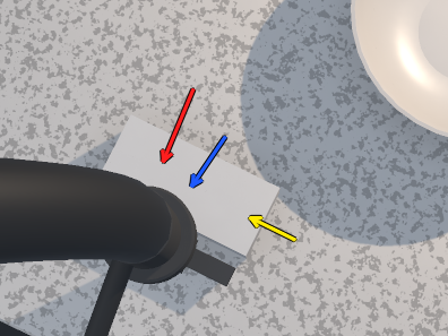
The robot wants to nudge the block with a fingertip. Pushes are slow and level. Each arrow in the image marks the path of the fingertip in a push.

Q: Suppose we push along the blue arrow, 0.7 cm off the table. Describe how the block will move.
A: It slides along with almost no turn.
